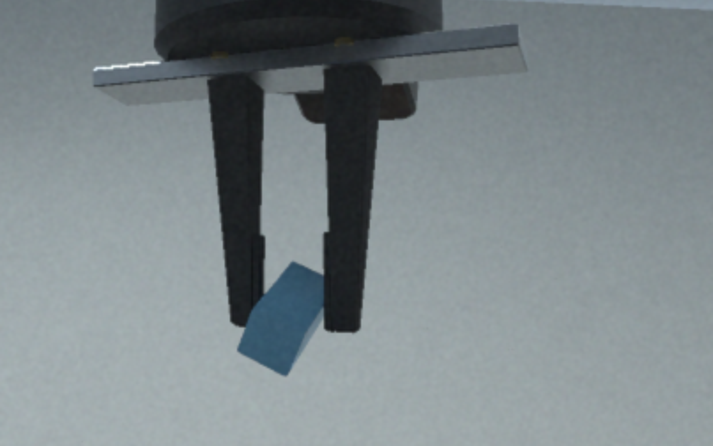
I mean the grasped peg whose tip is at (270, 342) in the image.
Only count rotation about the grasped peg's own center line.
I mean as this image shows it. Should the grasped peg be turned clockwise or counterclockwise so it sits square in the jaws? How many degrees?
Counterclockwise, 27°
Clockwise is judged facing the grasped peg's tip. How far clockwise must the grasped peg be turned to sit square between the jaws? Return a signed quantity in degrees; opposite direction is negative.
-27
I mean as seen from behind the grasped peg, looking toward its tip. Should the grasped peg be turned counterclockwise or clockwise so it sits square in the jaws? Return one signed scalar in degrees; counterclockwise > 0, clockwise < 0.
-27
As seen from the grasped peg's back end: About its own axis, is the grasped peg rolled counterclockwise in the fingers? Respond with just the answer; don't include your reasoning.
Yes
